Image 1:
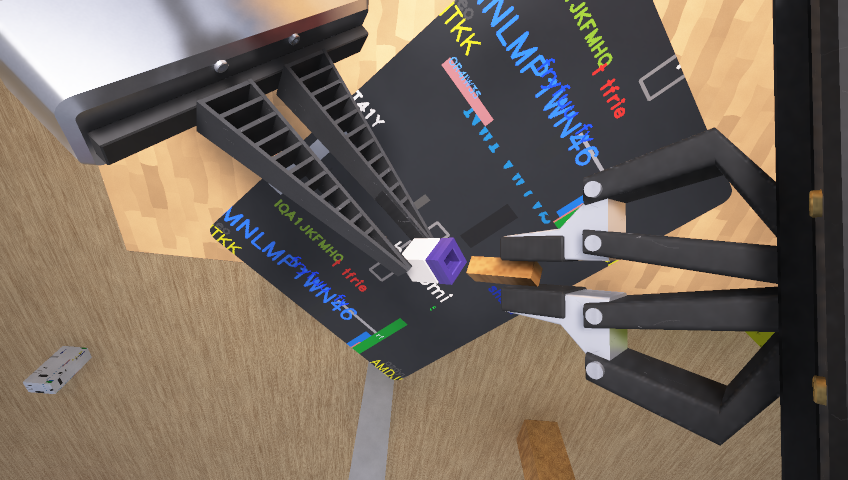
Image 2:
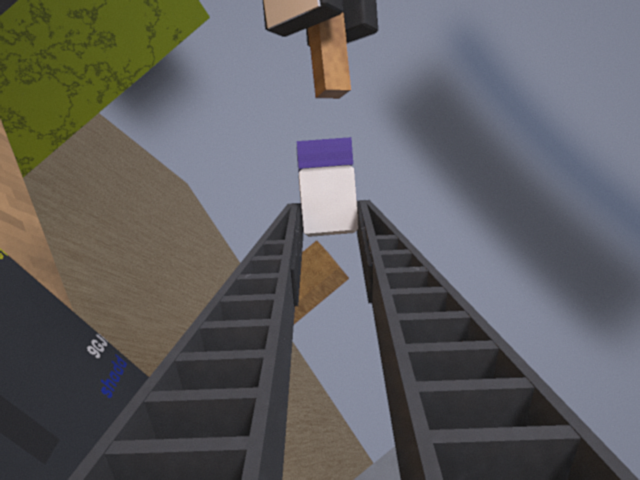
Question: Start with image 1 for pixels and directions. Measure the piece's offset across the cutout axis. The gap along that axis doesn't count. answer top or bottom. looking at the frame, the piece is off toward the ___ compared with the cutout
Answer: bottom
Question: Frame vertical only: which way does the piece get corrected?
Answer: Toward the top
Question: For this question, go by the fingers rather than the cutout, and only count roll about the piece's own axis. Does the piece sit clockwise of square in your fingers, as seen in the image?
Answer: Yes
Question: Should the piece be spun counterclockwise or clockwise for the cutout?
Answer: Clockwise
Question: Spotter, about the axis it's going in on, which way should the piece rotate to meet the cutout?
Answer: Clockwise
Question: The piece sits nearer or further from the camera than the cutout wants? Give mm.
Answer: Nearer, 2.7 mm.
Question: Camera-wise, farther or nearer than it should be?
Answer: Nearer
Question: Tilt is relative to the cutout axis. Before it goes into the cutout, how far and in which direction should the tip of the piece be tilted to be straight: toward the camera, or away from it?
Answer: 3° away from the camera
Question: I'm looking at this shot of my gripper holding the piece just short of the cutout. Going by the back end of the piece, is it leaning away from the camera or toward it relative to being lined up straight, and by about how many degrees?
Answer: Away from the camera, 3°
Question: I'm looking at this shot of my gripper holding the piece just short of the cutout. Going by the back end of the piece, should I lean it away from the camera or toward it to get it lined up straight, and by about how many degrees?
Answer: Toward the camera, 3°
